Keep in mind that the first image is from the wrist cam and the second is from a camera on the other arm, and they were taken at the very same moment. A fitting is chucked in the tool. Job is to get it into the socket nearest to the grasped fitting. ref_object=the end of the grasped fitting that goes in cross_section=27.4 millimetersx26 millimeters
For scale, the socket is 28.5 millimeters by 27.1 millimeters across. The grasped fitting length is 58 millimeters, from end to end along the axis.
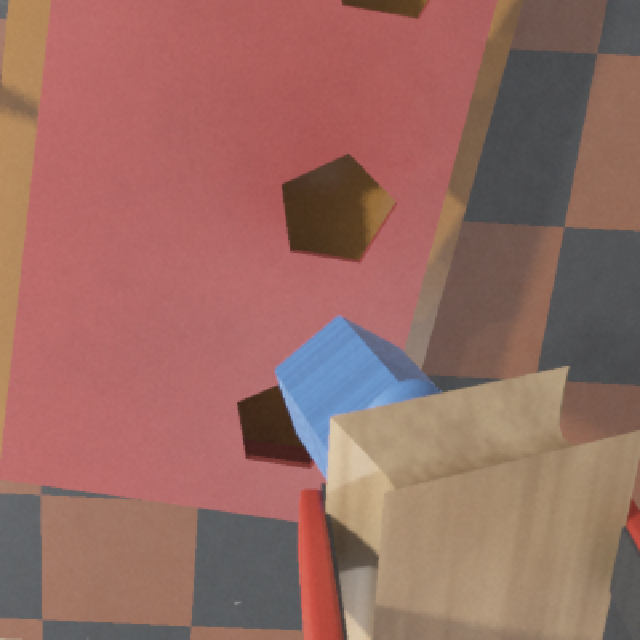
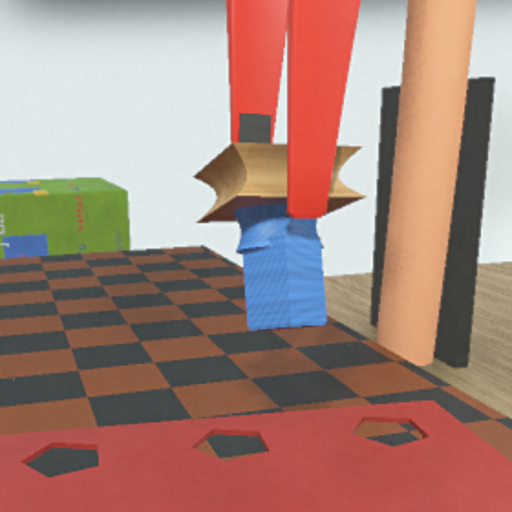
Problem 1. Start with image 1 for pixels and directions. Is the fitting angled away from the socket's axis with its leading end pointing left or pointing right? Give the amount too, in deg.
Left, 17°

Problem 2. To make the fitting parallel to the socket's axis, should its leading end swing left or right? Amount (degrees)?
Right, 17°

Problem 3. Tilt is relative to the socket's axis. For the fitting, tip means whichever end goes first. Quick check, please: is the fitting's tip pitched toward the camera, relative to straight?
Yes

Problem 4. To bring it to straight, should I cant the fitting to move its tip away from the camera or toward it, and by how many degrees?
Tip away from the camera, 8°

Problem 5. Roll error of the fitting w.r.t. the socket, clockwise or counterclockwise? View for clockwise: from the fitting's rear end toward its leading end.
Counterclockwise

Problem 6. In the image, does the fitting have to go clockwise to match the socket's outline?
Yes.

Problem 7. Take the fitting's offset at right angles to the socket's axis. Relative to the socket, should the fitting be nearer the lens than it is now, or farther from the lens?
Nearer

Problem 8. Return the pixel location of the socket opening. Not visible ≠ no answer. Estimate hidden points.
(335, 211)

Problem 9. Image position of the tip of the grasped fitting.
(334, 374)

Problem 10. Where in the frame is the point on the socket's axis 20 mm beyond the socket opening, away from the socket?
(346, 243)

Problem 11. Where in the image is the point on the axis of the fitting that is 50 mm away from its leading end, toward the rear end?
(470, 549)

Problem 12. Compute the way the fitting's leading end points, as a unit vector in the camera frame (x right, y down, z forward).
[-0.32, -0.35, 0.88]

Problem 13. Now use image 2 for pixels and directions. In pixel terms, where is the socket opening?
(231, 443)

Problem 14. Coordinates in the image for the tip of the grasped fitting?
(286, 328)

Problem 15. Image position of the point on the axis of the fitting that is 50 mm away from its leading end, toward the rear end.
(275, 186)

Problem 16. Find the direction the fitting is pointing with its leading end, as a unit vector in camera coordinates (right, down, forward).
[0.07, 1.00, -0.01]

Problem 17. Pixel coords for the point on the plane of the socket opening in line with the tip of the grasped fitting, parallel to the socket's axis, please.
(284, 440)

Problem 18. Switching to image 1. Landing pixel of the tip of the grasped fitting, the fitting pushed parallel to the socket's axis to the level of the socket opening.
(315, 284)

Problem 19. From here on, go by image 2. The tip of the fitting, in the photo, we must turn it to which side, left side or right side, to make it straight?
left

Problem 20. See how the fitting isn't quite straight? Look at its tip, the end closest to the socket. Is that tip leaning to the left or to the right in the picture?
Right
